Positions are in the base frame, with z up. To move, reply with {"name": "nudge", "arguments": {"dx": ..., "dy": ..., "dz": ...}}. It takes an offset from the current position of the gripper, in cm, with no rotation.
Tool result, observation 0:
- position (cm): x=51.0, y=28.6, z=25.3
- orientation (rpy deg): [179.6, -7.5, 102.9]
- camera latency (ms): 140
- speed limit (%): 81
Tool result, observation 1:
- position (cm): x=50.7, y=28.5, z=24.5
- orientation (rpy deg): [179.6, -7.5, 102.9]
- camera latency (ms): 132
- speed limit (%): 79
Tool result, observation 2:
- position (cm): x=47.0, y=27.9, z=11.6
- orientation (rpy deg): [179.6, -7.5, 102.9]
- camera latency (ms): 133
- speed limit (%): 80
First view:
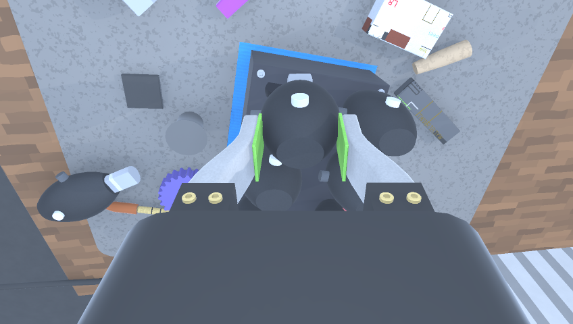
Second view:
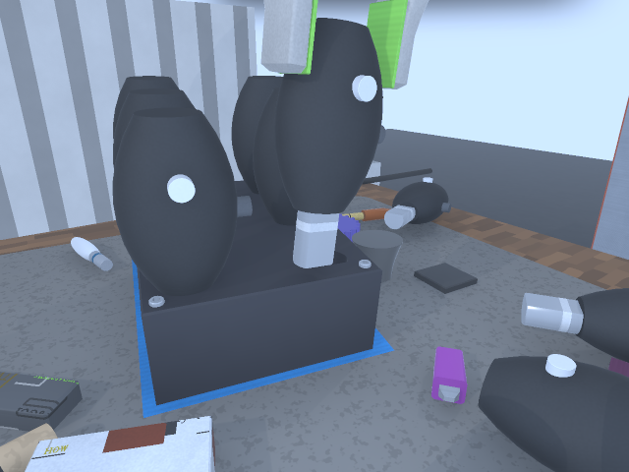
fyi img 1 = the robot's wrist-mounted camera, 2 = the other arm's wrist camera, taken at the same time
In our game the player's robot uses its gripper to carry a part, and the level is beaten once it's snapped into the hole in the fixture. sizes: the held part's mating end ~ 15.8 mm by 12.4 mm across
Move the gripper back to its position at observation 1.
{"name": "nudge", "arguments": {"dx": 3.7, "dy": 0.6, "dz": 12.9}}

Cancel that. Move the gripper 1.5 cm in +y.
{"name": "nudge", "arguments": {"dx": 0.0, "dy": 1.5, "dz": 0.0}}

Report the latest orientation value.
[179.6, -7.5, 102.9]
